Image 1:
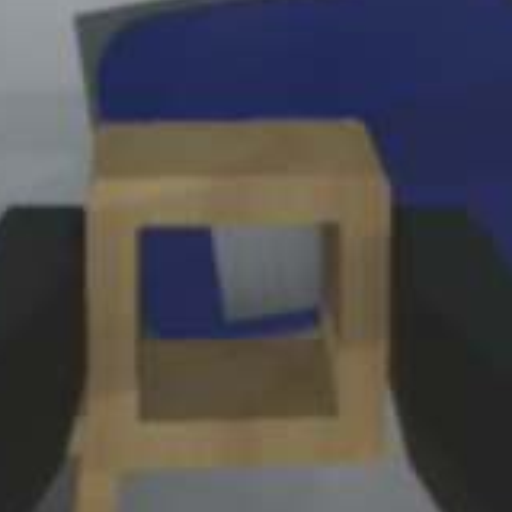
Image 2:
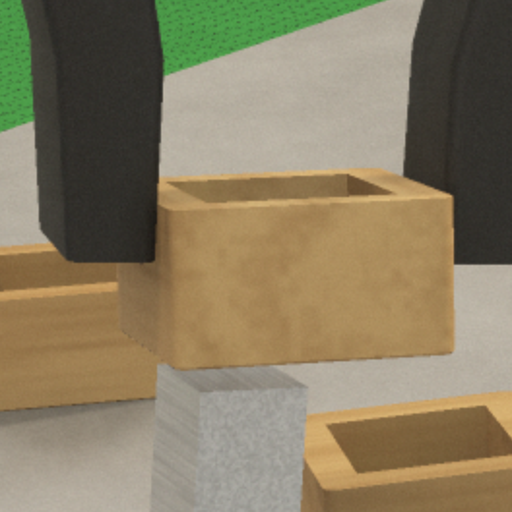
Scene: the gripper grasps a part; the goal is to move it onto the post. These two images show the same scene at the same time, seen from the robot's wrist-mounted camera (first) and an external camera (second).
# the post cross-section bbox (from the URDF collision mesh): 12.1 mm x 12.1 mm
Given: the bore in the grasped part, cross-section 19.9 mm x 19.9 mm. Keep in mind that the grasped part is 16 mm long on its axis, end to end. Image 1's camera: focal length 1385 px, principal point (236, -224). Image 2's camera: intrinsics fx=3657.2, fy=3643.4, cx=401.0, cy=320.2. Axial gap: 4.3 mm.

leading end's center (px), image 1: (230, 251)
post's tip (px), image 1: (271, 259)
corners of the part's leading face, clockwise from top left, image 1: (94, 122), (365, 117), (362, 376), (95, 383)
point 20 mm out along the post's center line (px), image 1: (276, 331)
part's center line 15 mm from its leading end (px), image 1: (238, 317)
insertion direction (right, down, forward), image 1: [0.00, 0.00, 1.00]
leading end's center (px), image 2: (282, 341)
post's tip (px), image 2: (232, 375)
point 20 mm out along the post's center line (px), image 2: (242, 189)
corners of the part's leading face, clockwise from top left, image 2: (115, 328), (380, 313), (458, 354), (174, 371)
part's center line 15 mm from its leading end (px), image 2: (279, 199)
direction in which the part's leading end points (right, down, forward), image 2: [0.01, 0.99, 0.15]
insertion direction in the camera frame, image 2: [-0.07, 0.97, 0.22]
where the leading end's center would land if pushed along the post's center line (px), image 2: (280, 381)
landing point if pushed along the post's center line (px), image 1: (230, 238)
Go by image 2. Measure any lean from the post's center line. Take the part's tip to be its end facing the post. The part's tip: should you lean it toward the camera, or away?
away
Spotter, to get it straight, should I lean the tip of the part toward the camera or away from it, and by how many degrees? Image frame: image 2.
Away from the camera, 4°
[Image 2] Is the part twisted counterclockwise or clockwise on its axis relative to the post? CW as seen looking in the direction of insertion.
clockwise
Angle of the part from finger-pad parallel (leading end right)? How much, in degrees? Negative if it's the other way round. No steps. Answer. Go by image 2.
3
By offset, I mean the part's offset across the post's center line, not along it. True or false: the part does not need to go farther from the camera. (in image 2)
False
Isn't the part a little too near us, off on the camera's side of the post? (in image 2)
Yes
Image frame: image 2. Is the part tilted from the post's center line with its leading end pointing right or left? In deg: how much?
right, 4 deg
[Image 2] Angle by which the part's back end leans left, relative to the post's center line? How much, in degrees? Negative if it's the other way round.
4
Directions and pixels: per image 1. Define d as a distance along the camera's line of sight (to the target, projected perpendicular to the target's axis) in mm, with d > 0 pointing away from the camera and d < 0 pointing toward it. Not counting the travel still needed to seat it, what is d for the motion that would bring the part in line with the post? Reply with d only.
2.5
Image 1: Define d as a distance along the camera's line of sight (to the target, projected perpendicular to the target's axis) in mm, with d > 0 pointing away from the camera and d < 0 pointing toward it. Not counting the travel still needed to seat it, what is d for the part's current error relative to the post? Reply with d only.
-2.5
